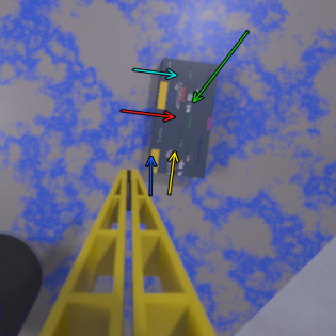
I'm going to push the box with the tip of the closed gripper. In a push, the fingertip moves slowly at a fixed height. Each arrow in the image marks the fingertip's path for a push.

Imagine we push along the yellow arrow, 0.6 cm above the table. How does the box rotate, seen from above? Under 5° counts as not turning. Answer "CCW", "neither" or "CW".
neither
